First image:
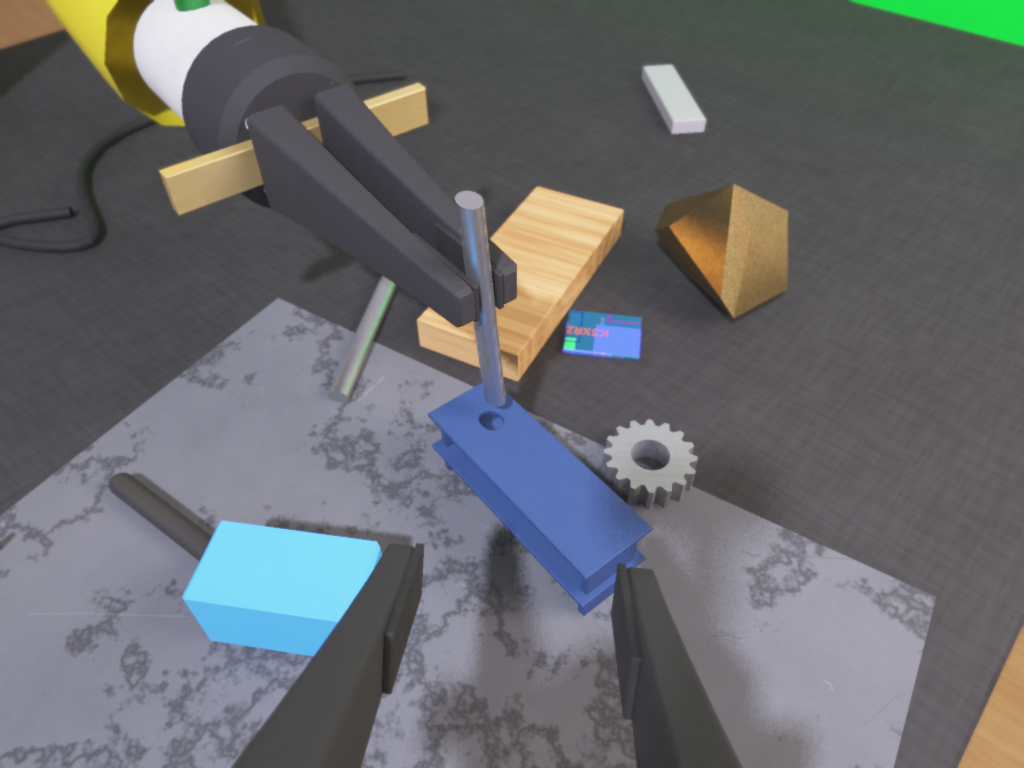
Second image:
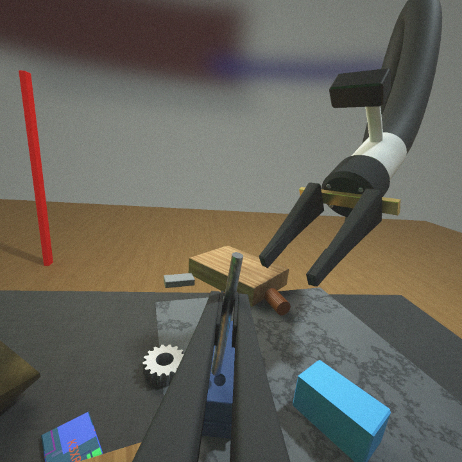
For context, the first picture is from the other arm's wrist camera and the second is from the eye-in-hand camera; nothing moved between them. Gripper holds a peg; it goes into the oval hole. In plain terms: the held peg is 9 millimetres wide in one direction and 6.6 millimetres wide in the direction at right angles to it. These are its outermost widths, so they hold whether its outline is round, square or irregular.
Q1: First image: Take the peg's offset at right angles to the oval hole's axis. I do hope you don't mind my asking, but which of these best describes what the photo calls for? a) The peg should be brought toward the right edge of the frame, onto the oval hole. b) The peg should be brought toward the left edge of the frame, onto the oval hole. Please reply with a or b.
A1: b
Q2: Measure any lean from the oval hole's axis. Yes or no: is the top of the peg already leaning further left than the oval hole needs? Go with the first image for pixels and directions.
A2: yes
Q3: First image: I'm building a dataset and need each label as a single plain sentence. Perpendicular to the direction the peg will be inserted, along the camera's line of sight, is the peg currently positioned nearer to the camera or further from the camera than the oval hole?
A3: It is positioned further from the camera.
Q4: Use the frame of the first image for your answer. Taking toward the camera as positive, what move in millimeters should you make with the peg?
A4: 3 mm
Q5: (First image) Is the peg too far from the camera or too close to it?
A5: Too far from the camera, by 3 mm.
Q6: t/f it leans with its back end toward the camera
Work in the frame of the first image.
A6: true
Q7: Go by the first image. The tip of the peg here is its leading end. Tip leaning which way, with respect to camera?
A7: Away from the camera.
